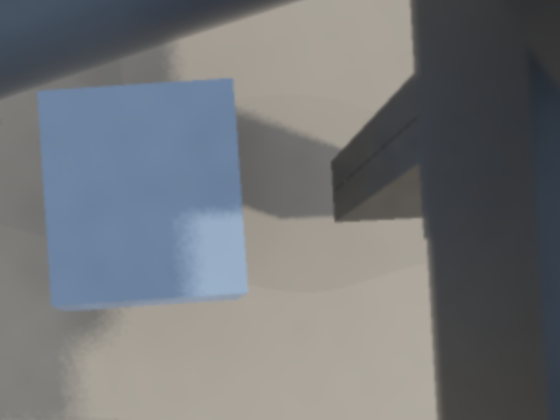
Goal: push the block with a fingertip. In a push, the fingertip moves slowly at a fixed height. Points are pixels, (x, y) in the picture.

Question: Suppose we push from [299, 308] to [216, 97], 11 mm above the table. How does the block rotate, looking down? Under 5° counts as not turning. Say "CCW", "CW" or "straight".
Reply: CCW
